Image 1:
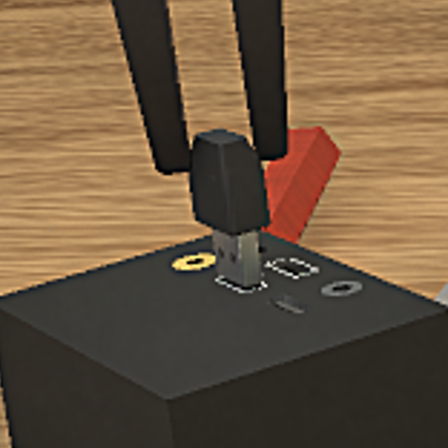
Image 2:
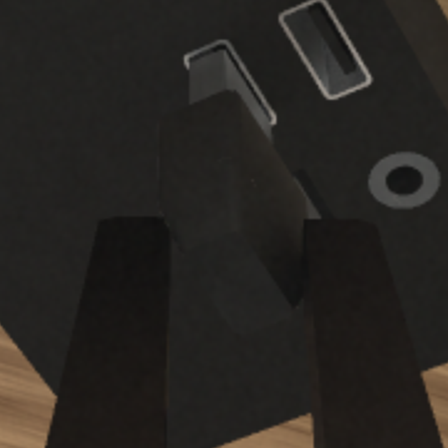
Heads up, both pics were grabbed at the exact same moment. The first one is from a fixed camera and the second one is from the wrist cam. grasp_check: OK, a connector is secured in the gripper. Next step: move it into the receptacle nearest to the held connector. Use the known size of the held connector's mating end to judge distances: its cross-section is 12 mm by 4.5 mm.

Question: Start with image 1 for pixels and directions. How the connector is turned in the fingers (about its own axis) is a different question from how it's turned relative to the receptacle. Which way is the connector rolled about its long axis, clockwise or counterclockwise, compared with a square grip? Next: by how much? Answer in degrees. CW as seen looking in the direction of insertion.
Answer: counterclockwise, 28 degrees
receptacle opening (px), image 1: [241, 282]
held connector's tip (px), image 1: [240, 279]
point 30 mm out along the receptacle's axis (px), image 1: [220, 143]
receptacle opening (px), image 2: [230, 89]
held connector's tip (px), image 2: [230, 93]
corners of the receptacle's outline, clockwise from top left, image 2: [186, 58], [224, 41], [274, 120], [236, 136]
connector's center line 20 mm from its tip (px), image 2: [235, 210]
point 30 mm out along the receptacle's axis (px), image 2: [236, 273]
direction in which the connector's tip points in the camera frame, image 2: [0.02, -0.47, 0.88]
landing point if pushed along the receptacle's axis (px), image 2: [230, 89]
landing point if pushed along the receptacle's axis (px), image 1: [241, 282]
